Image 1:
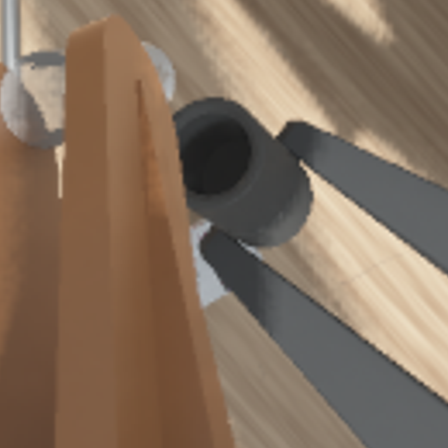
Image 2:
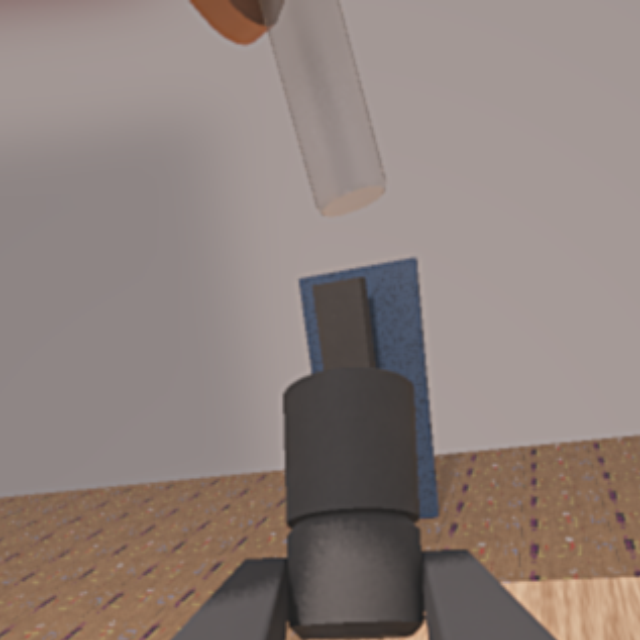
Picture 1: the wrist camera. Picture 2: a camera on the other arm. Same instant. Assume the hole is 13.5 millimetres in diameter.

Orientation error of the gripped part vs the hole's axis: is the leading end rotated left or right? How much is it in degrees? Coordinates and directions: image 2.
Right, 14°
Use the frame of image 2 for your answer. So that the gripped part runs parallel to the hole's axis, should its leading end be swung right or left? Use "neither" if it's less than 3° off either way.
Left
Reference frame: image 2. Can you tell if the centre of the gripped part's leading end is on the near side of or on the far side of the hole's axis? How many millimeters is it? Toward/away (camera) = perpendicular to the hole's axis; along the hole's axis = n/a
Far side, 2.2 mm
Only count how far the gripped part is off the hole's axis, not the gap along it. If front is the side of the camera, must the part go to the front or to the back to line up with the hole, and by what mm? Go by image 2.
To the front, 2.2 mm.
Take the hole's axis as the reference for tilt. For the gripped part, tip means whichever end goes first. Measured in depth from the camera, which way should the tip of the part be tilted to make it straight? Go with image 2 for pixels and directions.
Toward the camera
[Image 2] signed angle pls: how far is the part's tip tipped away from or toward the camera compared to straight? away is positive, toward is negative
+17°
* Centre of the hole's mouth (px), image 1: (208, 151)
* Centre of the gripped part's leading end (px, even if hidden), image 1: (139, 79)
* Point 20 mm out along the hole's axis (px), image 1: (166, 116)
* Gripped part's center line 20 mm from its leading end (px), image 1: (96, 88)
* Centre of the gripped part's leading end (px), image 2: (353, 202)
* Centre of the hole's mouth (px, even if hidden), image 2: (348, 392)
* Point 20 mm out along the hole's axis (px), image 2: (343, 256)
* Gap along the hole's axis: 29.4 mm
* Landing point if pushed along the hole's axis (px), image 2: (360, 397)
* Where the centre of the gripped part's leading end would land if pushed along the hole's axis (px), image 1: (204, 135)
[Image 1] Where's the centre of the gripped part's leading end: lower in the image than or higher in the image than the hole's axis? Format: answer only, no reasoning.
Higher
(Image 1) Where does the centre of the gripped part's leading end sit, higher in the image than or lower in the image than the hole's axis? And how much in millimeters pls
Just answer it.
Higher, 2.8 mm
